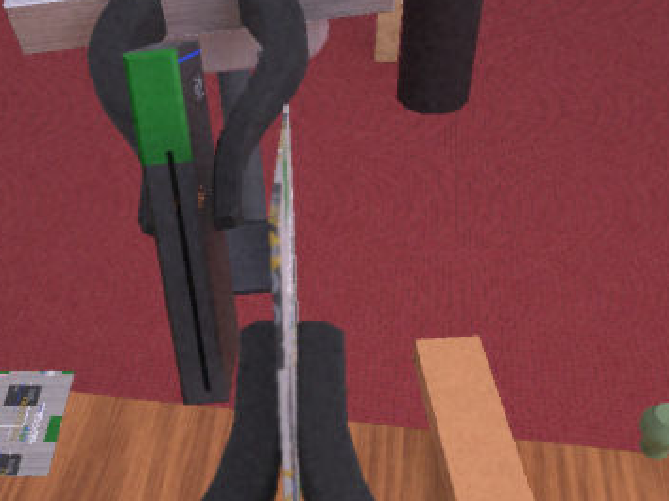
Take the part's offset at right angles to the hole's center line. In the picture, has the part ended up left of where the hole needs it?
No
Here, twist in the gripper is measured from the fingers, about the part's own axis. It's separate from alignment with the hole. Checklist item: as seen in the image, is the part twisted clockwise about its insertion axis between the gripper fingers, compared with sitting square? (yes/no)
No
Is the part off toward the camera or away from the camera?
toward the camera
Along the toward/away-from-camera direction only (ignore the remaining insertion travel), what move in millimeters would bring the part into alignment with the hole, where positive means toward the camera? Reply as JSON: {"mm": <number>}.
{"mm": -14.5}
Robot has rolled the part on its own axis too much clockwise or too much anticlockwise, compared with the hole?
clockwise
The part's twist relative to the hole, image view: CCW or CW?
CW
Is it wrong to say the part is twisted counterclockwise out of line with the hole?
Yes
